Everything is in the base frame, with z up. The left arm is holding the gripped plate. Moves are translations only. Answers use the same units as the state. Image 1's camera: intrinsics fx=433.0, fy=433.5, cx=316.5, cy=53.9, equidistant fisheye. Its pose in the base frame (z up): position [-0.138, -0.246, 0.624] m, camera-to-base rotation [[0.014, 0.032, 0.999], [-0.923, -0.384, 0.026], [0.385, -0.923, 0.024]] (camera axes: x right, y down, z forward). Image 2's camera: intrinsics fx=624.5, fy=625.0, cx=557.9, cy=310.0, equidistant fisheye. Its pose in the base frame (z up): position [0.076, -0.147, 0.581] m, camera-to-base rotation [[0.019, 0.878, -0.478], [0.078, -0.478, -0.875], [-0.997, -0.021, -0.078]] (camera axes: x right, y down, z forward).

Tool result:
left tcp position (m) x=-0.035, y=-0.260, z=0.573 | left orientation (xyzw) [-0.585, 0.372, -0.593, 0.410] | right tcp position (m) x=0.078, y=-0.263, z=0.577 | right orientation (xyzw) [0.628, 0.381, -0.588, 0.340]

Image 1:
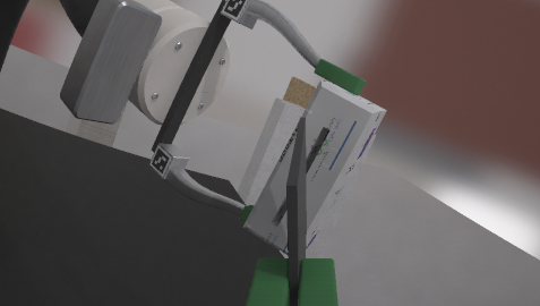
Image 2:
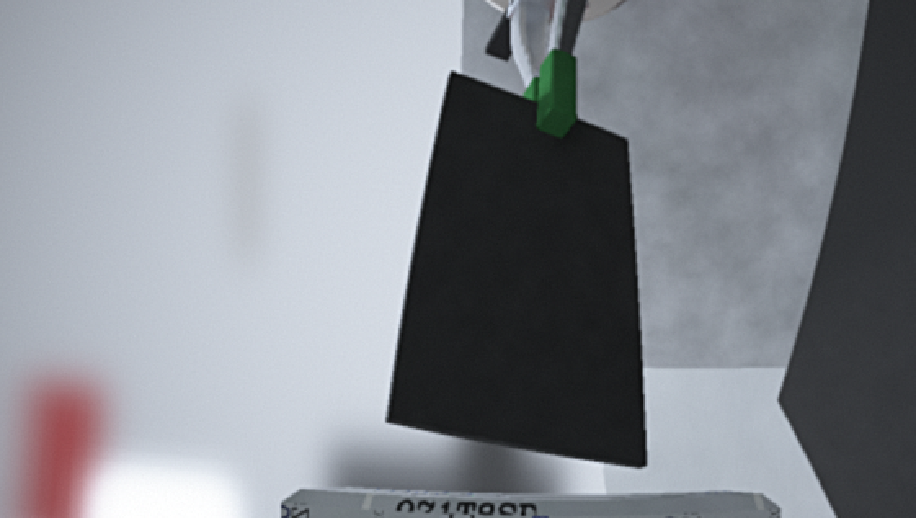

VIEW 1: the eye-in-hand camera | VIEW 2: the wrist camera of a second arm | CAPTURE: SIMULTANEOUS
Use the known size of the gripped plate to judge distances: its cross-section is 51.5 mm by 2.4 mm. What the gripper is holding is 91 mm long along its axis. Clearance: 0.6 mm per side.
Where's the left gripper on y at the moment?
-0.260
